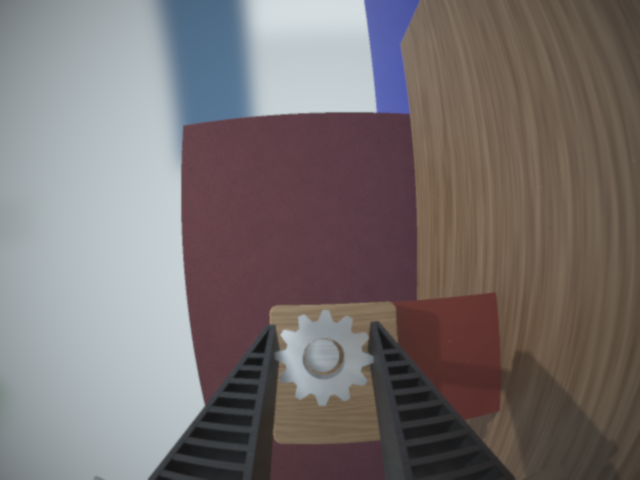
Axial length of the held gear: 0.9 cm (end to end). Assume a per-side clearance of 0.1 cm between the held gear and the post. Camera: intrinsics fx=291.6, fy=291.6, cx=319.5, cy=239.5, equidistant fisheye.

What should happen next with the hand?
It's lined up and straight, so slide it straight on.
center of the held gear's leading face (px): (324, 355)
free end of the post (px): (322, 355)
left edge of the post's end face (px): (305, 355)
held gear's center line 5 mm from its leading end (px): (324, 357)
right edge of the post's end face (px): (339, 355)
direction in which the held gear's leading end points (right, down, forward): [0.02, 0.28, 0.96]
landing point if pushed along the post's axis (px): (324, 355)
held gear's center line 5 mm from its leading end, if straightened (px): (324, 357)
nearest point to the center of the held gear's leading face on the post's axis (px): (322, 356)
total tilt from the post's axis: 0 deg
